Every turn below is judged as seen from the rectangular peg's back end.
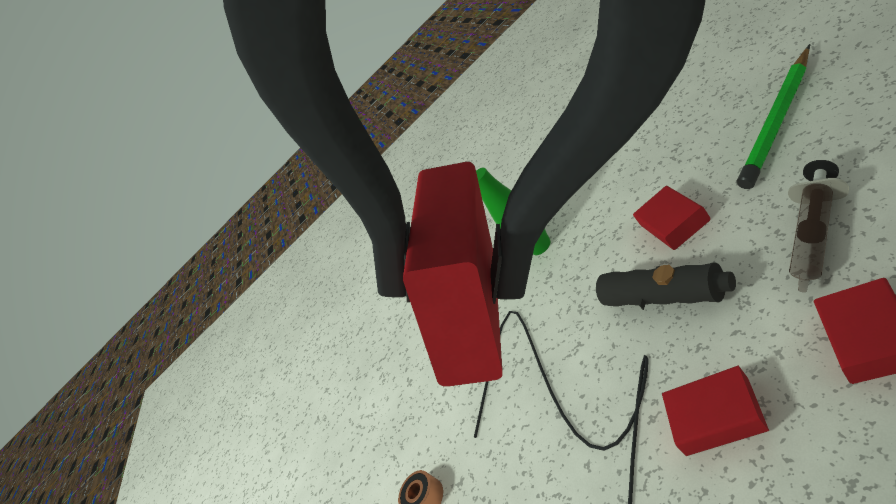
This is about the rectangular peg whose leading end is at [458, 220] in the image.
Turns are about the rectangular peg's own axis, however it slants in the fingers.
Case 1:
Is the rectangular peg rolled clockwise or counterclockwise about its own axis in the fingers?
Counterclockwise
